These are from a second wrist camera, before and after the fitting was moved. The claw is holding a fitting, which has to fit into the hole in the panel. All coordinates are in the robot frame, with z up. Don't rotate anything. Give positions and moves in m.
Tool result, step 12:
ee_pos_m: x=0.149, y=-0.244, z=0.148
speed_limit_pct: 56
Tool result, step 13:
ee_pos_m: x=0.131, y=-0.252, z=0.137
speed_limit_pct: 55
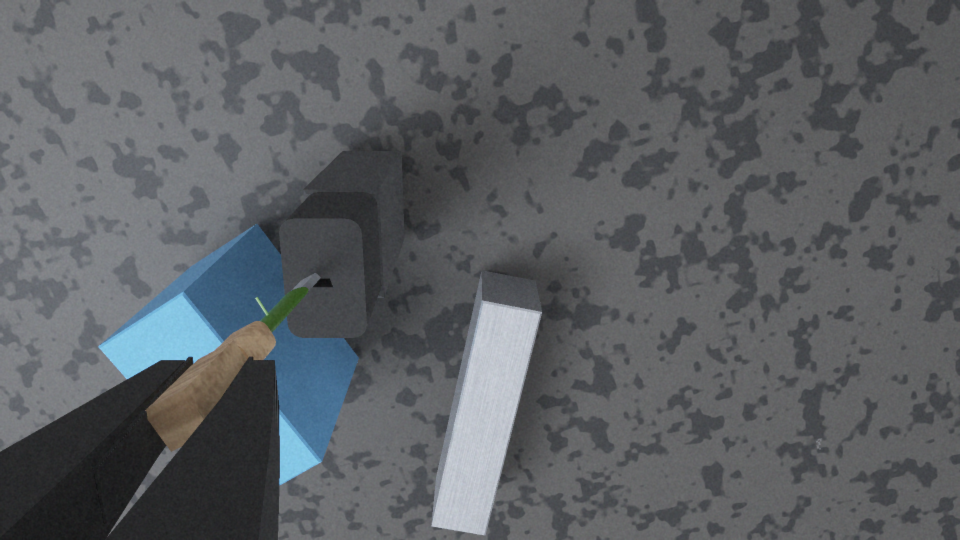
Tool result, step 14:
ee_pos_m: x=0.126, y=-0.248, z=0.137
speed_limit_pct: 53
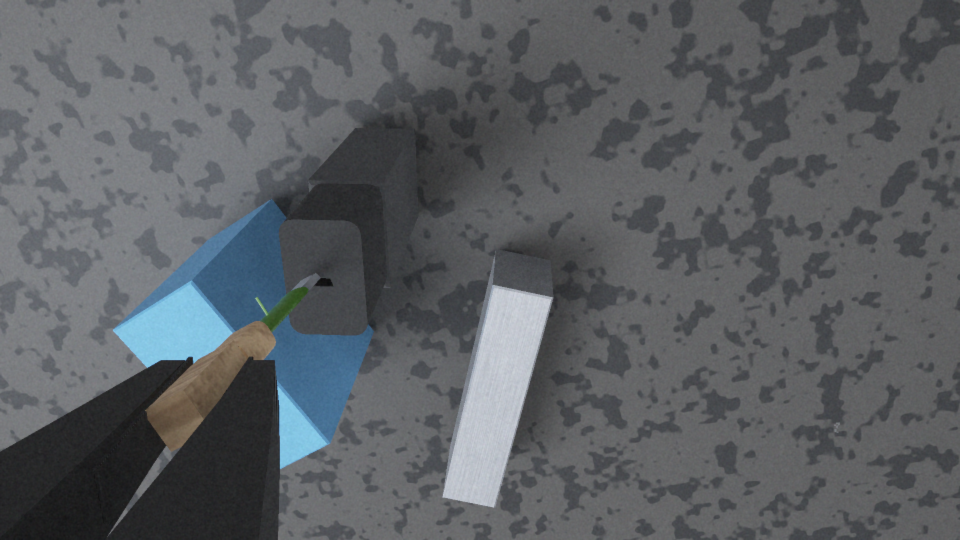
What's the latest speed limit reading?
53%

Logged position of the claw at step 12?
x=0.149, y=-0.244, z=0.148
